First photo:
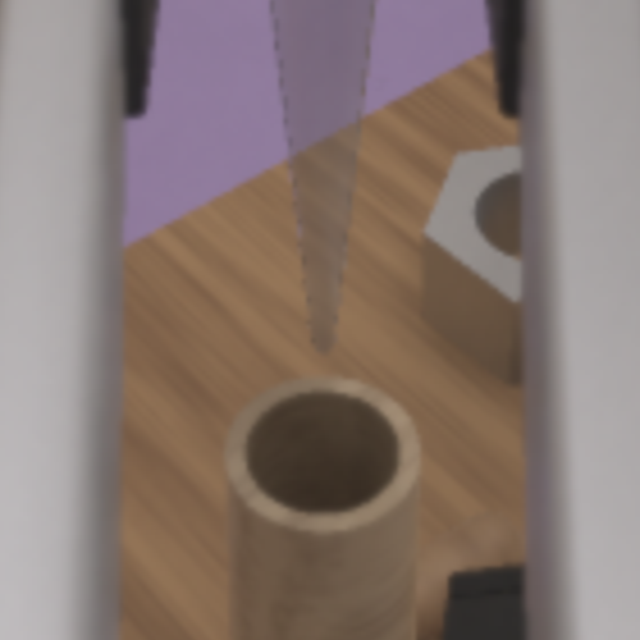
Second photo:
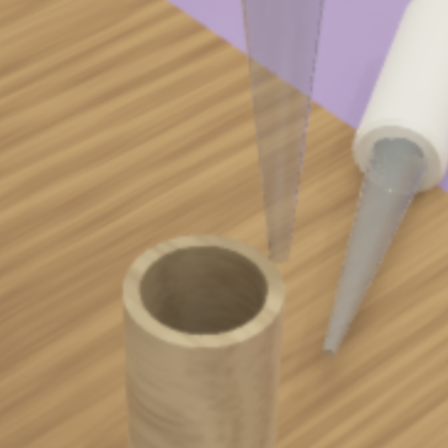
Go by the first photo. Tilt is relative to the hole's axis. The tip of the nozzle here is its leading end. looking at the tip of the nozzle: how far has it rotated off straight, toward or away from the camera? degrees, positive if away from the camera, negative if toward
+2°
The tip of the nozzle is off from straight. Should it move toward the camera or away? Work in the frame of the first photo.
toward
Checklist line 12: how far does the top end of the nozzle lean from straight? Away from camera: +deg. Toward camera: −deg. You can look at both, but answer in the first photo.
-2°
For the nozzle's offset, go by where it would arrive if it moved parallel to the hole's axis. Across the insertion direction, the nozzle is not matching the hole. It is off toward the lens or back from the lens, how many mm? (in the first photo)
Back from the lens, 9 mm.
